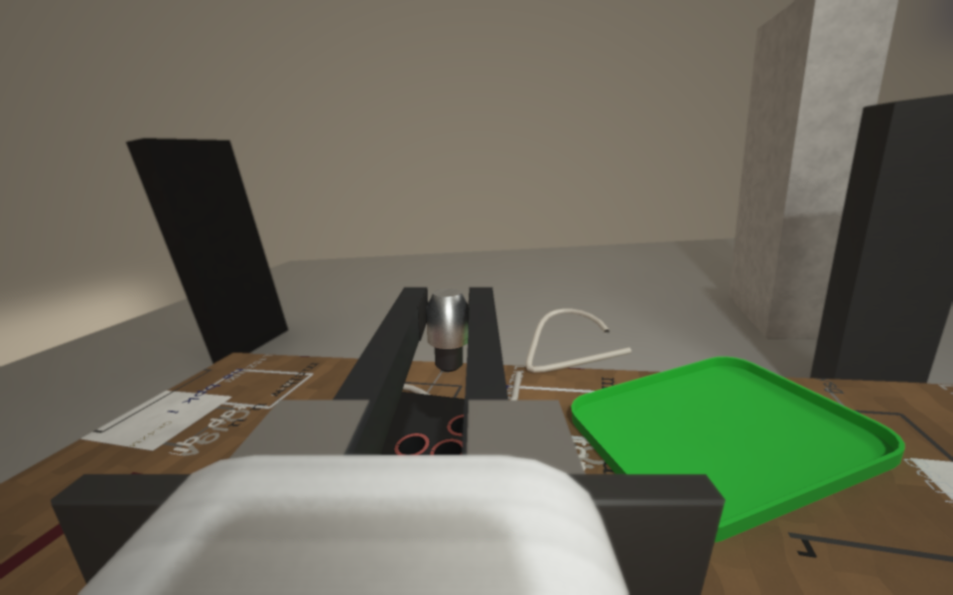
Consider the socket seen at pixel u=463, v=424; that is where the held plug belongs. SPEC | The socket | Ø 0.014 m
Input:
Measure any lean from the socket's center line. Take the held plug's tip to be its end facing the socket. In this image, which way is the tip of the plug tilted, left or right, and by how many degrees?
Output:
Left, 7 degrees

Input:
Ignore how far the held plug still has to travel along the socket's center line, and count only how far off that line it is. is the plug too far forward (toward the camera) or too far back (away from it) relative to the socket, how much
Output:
too far forward, 10.8 mm

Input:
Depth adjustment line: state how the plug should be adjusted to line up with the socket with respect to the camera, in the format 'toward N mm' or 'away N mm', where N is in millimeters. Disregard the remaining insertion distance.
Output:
away 10.8 mm

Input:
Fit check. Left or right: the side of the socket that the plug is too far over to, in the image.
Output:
Left

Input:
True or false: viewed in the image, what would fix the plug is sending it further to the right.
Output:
True

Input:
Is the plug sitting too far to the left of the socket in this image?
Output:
Yes
